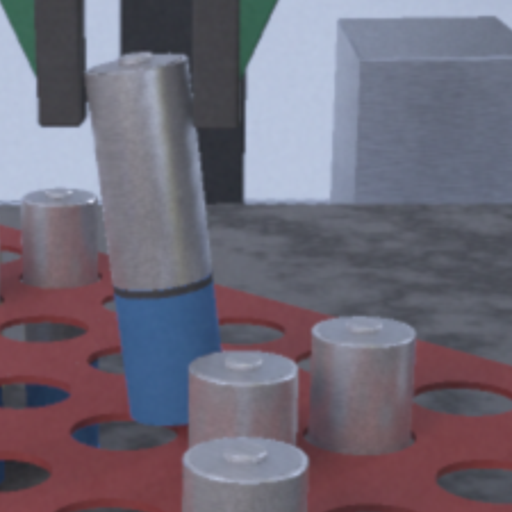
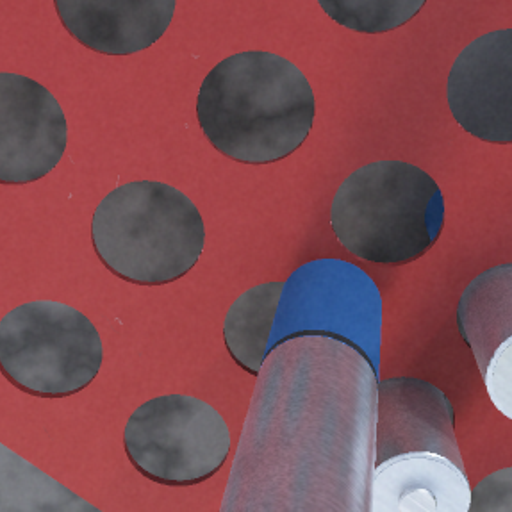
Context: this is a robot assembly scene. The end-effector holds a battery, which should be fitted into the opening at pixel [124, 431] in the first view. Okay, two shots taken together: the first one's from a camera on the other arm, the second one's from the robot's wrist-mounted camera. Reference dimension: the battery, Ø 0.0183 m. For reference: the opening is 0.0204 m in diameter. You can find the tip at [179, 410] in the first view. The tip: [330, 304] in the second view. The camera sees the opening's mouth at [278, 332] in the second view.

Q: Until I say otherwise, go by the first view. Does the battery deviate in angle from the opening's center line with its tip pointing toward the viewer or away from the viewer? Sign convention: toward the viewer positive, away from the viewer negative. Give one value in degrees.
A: 1.1

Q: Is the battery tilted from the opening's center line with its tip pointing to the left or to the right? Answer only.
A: right

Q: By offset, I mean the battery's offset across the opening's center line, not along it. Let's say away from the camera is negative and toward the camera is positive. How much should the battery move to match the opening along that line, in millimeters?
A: +5.5 mm

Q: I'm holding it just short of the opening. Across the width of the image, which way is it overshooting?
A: To the right.

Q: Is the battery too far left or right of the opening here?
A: right
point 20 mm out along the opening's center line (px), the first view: [123, 328]
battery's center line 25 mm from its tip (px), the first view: [163, 282]
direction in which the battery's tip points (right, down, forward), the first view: [0.15, 0.94, 0.32]
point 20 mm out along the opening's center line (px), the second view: [276, 398]
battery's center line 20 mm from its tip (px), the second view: [320, 367]
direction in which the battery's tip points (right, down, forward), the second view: [0.13, -0.24, 0.96]
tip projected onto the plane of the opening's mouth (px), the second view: [330, 298]
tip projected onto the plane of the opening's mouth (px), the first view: [179, 421]

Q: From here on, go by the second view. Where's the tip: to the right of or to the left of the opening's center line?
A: right

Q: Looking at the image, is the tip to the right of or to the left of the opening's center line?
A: right
